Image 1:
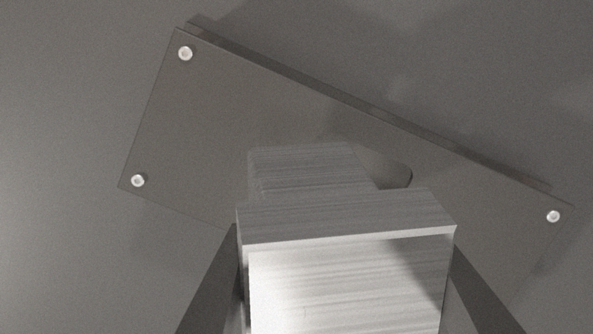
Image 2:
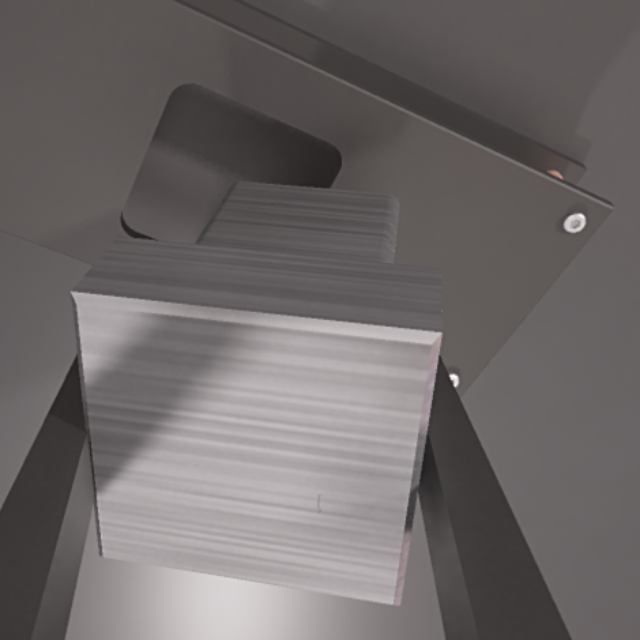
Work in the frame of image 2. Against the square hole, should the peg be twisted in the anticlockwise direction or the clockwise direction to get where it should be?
clockwise
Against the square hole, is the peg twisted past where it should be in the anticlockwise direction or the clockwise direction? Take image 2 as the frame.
anticlockwise
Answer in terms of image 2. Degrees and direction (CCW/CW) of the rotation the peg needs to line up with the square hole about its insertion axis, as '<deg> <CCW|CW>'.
24.4 CW
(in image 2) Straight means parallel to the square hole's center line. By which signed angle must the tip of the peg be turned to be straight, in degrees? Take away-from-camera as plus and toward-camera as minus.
-6.3°
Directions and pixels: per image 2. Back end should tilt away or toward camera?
away
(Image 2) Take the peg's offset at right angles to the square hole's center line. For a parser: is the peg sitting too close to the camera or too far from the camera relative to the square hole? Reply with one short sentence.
It is too far from the camera.
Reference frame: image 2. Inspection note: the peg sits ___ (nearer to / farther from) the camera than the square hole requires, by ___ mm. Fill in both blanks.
Farther from, 8 mm
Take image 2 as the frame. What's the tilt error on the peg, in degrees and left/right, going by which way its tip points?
10.3° right
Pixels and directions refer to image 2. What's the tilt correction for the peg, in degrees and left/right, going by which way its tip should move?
10.3° left
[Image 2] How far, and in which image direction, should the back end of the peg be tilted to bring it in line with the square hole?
10.3° to the right
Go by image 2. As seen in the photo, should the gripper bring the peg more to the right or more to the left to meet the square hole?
It should bring it more to the left.
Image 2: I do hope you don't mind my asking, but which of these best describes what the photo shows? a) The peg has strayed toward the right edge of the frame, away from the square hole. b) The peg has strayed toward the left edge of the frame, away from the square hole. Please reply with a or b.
a
